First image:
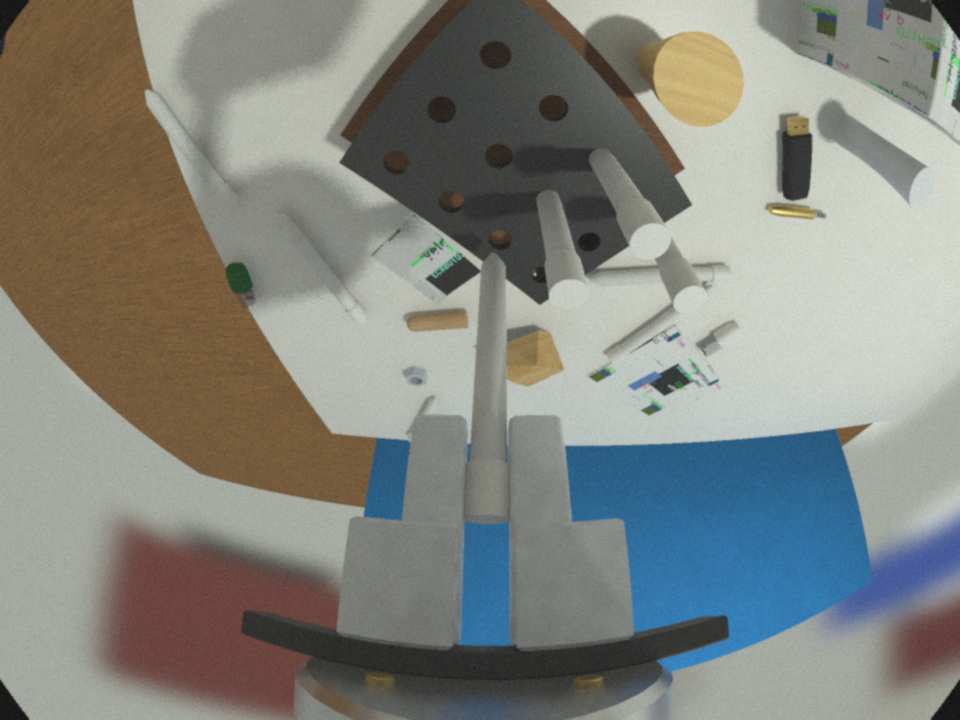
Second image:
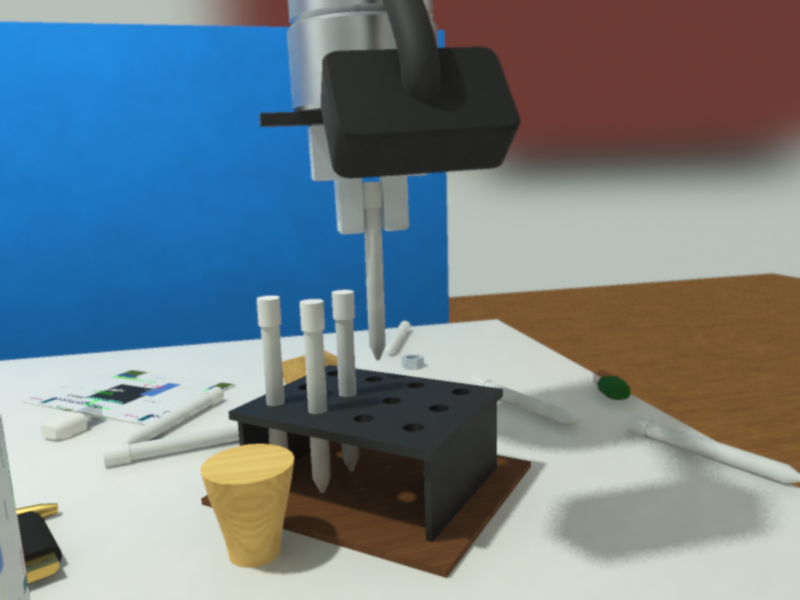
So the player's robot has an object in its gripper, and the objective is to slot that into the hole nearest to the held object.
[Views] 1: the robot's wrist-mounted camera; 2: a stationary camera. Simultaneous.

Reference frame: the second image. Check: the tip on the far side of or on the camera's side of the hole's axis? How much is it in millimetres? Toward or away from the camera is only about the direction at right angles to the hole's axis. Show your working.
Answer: The second image: tip at (378, 359), hole at (373, 379)
The first image: tip at (493, 254), hole at (500, 240)
Let g be the gap along the axis, d the offset away from the second image's camera, and s the offset to the right in the second image
s ≈ 2.7 mm
In the second image it looks 10.2 mm out along the axis: 0.95 g + 0.31 d = 10.2
In the first image it looks 5.6 mm out along the axis: 0.55 g + 0.81 d - 0.19 s = 5.6
Solving: g = 10.6 mm, d = 0.3 mm
So: far side, 0.3 mm
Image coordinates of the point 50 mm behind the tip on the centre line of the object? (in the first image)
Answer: (490, 361)
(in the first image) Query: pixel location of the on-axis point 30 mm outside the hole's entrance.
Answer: (500, 289)
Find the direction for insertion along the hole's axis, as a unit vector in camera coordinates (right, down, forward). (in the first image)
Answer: [0.04, -0.80, 0.60]
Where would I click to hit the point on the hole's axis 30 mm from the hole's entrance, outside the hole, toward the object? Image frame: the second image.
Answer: (371, 325)
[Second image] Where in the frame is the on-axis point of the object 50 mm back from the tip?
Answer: (374, 267)
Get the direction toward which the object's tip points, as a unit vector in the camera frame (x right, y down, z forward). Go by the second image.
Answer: [0.03, 0.98, 0.19]
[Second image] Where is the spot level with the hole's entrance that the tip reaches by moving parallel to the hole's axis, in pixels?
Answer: (378, 378)
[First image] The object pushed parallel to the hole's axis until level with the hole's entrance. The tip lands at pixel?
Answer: (493, 239)
